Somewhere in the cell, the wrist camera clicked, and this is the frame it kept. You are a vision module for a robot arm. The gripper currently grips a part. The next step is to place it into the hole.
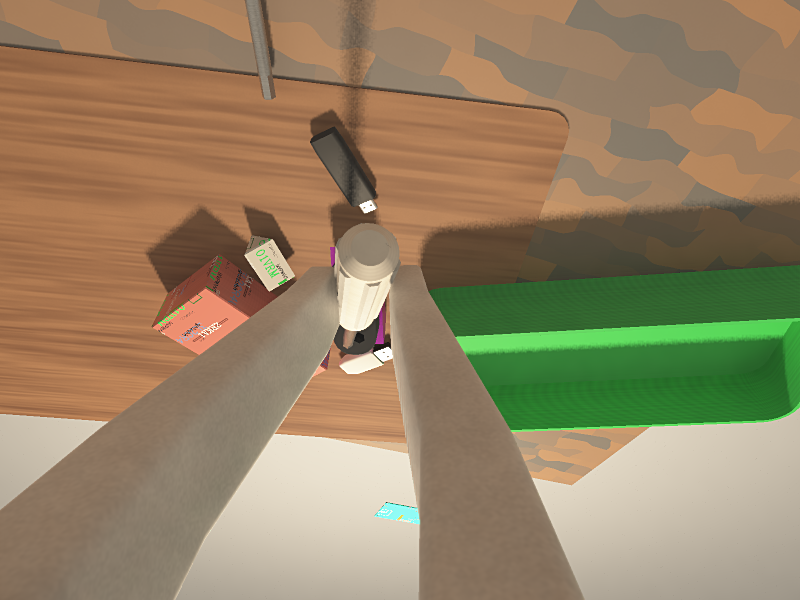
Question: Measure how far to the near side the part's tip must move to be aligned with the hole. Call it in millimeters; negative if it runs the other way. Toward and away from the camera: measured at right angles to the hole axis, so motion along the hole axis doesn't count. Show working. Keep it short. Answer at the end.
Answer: Leading end at [347, 343], hole at [359, 337]
Gap along the axis ≈ 7.7 mm
Pushed straight in, it lands at [349, 338]
Its miss has a component of 3.1 px to the far side
Scale that way ≈ 1.72 px/mm
Offset = 3.1 / 1.72 = 1.8 mm
Answer: 1.8
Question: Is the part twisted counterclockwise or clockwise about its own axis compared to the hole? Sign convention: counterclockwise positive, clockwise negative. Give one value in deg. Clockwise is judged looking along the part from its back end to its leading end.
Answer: 0
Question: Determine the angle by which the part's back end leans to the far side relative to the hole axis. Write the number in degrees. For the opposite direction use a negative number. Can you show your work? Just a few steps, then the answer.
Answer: Leading end at [347, 343]
50 mm back along its center line: [351, 325]
If it were straight, that would be at [331, 388]
The difference has a component of 57.6 px to the near side
At about 2.11 px/mm, that's 57.6 / 2.11 = 27.3 mm
Its back end leans asin(27.3 / 50) = 33° that way, so its leading end points to the far side
Answer: -33
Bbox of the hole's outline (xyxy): [353, 332, 364, 343]
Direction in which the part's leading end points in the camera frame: [-0.14, 0.23, 0.96]
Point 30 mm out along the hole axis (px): [351, 361]
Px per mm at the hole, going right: 1.9
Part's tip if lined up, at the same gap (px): [357, 343]
